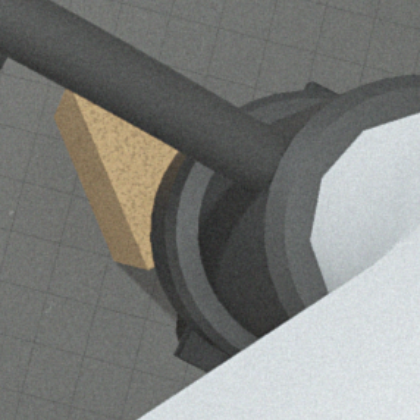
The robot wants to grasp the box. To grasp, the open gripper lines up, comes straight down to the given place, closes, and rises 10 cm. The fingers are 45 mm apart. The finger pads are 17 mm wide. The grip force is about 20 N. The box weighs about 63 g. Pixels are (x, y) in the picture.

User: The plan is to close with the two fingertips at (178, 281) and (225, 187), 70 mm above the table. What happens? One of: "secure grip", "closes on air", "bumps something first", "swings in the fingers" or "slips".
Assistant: slips
